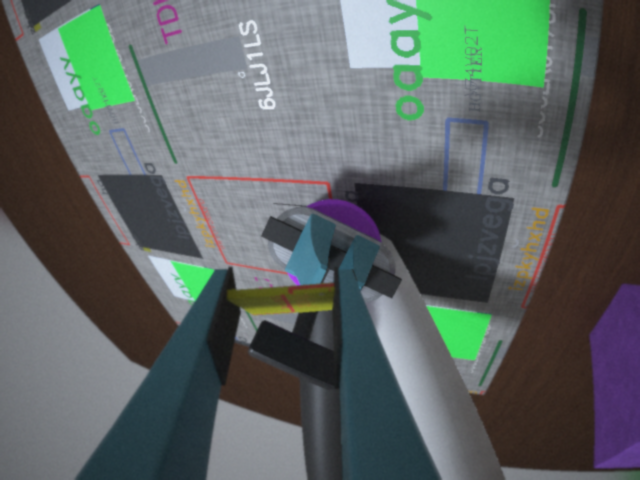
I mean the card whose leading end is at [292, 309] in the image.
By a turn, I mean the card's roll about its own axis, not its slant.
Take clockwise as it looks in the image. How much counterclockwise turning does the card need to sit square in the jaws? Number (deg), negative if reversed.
-5
